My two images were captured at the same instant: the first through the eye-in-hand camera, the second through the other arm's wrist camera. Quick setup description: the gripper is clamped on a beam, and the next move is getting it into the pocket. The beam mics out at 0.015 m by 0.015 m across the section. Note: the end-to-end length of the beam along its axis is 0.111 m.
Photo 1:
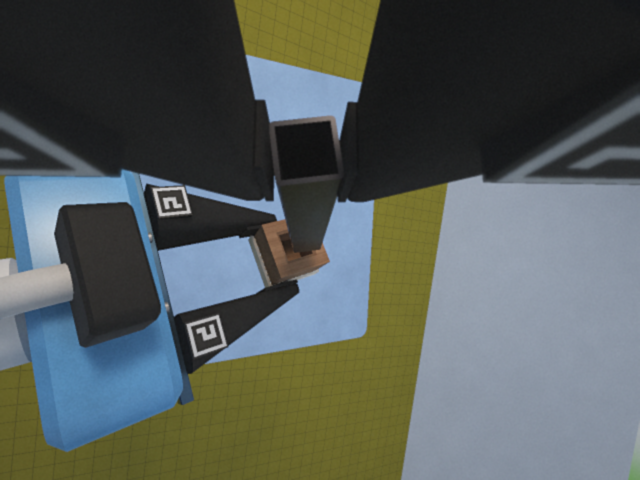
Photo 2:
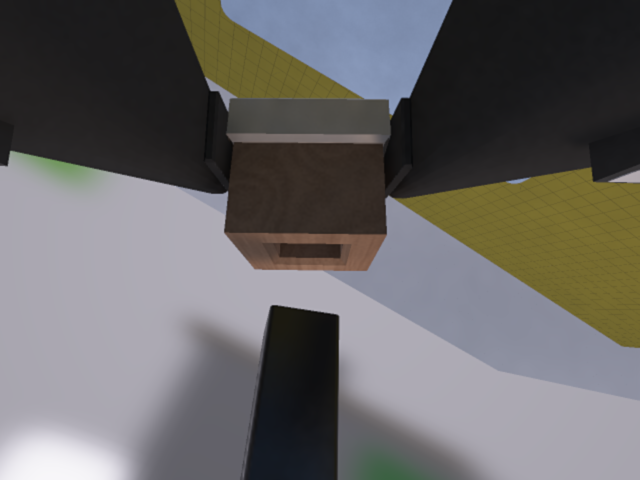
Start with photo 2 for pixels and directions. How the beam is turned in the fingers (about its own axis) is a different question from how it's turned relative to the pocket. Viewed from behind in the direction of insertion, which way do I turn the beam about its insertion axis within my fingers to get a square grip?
Clockwise

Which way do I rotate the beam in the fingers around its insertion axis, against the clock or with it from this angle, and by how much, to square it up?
With the clock, 8°

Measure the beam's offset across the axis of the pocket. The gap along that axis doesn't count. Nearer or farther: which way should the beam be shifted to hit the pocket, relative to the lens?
Farther

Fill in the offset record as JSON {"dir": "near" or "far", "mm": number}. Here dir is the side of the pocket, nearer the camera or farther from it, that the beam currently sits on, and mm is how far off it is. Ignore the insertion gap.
{"dir": "near", "mm": 1}

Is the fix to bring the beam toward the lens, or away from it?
Away from the lens, 1 mm.

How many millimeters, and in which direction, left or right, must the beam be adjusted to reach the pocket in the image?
2 mm, right

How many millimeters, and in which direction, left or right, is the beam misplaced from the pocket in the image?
2 mm, left

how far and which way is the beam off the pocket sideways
2 mm left

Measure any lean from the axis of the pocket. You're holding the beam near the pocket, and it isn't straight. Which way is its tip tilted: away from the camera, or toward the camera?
away

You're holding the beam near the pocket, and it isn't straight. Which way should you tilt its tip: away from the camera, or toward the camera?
toward

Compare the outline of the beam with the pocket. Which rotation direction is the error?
Clockwise

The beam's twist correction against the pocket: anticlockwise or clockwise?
The twist correction is anticlockwise.

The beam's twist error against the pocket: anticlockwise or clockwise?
The twist error is clockwise.

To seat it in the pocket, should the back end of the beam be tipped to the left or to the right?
right
